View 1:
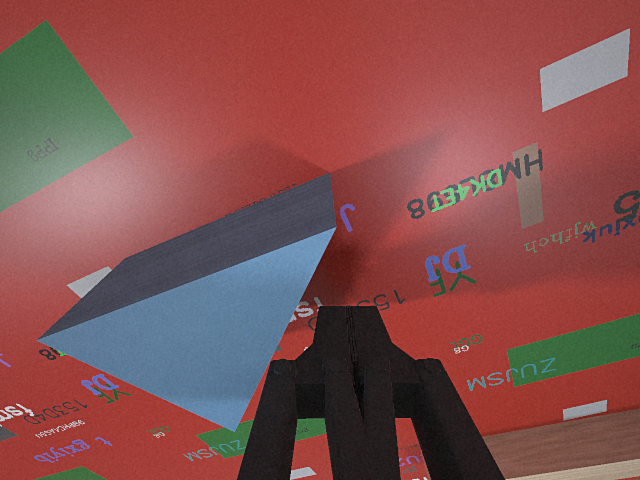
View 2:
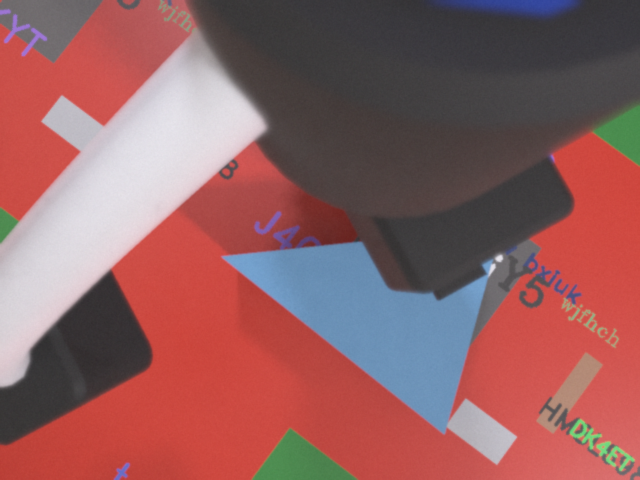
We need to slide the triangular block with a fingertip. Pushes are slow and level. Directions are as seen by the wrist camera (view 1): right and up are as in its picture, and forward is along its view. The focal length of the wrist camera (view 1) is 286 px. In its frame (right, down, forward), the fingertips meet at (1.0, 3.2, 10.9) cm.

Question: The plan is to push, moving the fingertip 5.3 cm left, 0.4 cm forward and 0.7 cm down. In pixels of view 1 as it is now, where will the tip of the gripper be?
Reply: (211, 337)

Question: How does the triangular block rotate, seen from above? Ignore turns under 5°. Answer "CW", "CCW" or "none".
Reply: CW
